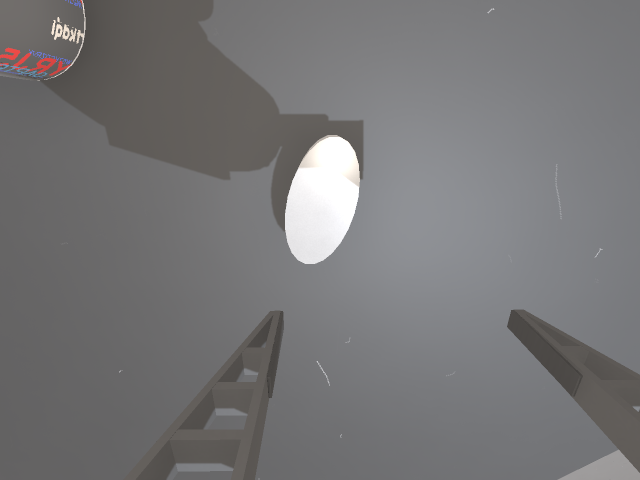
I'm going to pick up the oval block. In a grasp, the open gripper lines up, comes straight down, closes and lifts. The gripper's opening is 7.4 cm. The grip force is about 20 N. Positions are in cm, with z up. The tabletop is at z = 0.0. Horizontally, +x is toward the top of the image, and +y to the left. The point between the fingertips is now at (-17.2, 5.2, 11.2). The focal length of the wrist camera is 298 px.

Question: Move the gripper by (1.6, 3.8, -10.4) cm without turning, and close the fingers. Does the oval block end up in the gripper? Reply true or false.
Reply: true

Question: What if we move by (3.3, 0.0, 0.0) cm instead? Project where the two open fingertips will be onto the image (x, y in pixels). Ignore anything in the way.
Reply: (278, 223) and (534, 222)

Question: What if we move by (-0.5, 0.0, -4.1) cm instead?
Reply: (294, 274) and (454, 273)

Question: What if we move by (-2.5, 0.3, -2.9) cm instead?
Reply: (287, 327) and (452, 326)

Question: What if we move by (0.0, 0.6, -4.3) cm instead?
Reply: (280, 262) and (439, 261)
